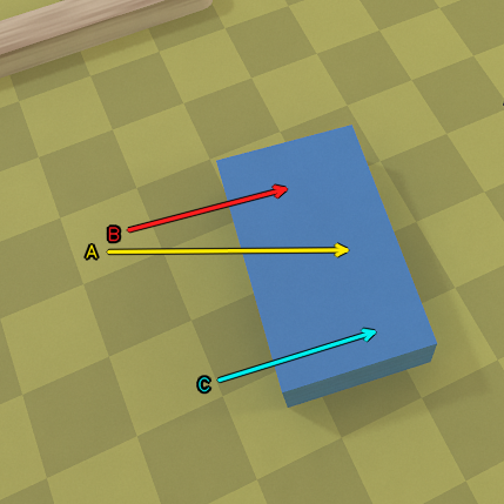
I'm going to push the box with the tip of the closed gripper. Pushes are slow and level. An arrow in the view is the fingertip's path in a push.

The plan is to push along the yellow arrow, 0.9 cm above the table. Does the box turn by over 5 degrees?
Yes.
